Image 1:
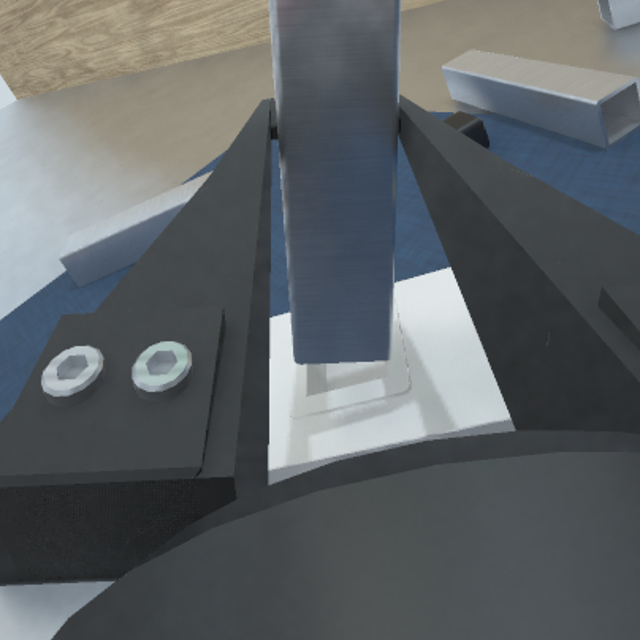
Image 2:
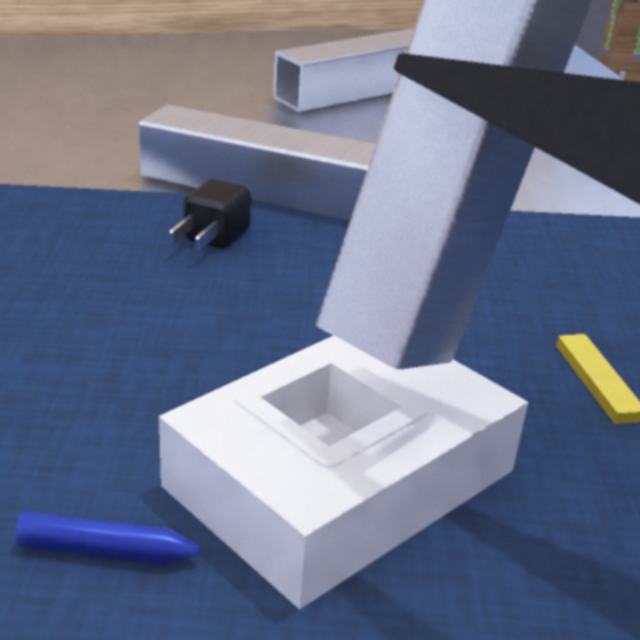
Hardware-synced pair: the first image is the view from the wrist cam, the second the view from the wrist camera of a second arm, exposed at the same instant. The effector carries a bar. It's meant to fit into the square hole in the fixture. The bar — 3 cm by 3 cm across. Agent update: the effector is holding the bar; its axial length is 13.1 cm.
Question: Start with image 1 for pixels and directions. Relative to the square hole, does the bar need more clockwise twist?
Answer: Yes.
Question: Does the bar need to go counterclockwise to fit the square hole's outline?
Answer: No
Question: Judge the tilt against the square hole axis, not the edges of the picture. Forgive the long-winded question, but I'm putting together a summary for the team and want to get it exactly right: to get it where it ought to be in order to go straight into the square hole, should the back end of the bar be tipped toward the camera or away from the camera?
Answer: Away
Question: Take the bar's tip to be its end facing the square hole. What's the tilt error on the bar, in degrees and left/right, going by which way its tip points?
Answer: 19° left
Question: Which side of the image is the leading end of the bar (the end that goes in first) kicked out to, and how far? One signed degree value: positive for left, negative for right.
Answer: 19°
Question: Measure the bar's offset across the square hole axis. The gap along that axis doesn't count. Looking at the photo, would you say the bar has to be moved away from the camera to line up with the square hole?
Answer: Yes
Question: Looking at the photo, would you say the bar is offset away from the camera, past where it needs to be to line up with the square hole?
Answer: No
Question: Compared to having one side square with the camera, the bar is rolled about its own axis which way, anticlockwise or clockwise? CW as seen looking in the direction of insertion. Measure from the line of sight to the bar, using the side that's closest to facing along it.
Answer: anticlockwise
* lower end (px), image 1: (338, 323)
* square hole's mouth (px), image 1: (344, 349)
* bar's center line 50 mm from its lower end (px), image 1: (335, 192)
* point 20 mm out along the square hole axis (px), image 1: (324, 310)
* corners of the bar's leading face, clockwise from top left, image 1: (292, 292), (376, 288), (393, 360), (293, 365)
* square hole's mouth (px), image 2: (330, 402)
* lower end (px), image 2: (384, 343)
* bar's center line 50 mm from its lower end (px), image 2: (445, 173)
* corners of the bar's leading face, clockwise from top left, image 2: (312, 323), (373, 319), (454, 362), (396, 370)
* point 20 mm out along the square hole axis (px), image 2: (335, 346)
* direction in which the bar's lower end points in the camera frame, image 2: [-0.27, 0.90, 0.33]
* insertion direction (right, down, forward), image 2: [-0.01, 0.84, 0.55]
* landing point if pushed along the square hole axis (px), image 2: (375, 413)
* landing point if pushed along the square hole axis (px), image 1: (364, 375)
